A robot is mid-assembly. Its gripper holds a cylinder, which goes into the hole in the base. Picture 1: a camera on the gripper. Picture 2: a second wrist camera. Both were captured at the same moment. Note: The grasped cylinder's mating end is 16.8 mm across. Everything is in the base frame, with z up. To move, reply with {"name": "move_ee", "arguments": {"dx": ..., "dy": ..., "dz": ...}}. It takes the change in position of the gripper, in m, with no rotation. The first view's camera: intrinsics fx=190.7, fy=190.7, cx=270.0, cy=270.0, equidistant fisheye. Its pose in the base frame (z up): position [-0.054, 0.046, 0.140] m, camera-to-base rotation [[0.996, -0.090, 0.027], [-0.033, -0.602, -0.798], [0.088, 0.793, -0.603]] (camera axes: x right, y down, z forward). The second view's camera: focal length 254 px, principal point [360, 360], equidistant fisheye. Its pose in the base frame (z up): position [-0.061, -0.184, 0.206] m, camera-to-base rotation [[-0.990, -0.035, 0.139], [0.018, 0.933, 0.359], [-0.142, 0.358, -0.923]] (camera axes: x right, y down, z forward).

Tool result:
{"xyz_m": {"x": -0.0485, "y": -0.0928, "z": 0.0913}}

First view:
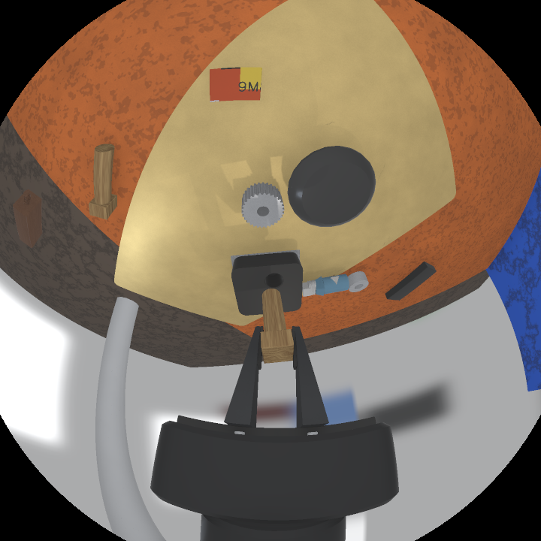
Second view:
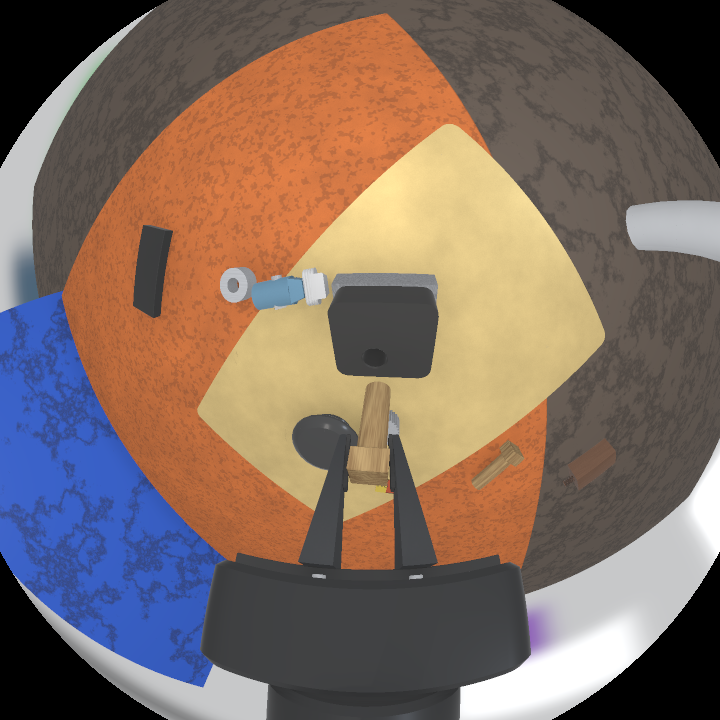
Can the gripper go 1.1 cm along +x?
{"name": "move_ee", "arguments": {"dx": 0.0110, "dy": 0.0000, "dz": 0.0000}}
